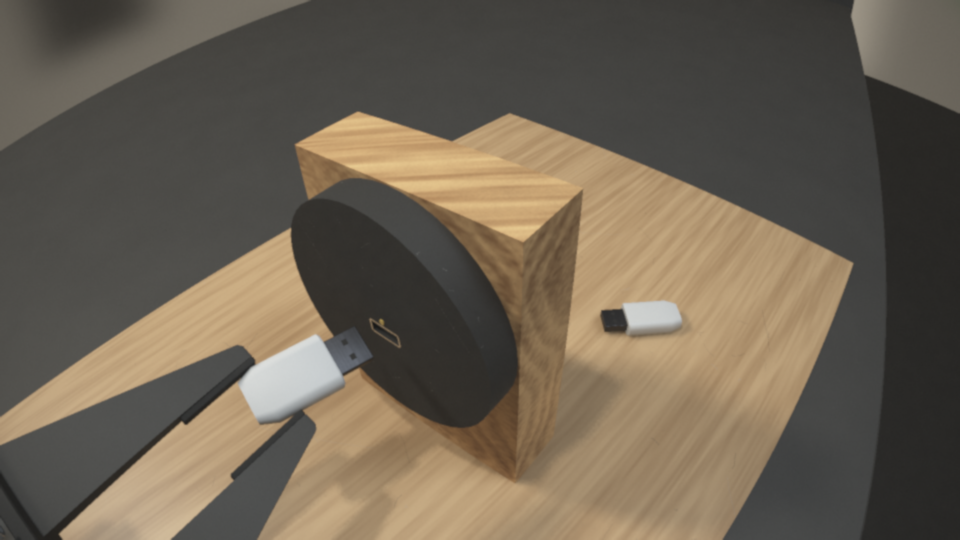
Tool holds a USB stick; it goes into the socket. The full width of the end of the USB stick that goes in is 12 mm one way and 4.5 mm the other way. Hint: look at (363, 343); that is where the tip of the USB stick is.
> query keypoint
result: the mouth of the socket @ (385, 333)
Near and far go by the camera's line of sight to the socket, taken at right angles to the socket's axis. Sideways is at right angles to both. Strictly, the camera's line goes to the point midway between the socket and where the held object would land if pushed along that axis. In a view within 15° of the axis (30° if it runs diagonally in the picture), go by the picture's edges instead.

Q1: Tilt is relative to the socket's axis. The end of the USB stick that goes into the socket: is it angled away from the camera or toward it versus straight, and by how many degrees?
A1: Toward the camera, 7°
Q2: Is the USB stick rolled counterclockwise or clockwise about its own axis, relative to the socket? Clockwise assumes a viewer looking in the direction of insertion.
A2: Clockwise
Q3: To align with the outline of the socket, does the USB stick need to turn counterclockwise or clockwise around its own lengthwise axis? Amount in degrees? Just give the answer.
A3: 29° counterclockwise
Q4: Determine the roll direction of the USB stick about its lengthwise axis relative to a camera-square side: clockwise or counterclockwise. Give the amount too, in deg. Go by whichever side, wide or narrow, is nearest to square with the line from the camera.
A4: 13° counterclockwise
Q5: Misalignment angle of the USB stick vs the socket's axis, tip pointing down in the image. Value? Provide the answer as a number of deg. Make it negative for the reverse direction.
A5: 12
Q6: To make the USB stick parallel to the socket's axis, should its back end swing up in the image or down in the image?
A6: Down
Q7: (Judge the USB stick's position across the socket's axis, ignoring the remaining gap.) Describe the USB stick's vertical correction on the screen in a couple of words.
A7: Move it down
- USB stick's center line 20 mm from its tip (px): (309, 372)
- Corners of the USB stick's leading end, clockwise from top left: (354, 325), (374, 357), (372, 360), (353, 329)
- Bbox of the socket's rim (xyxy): [370, 319, 399, 346]
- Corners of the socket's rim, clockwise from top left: (370, 319), (397, 336), (399, 346), (373, 329)
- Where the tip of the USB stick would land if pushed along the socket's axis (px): (380, 329)
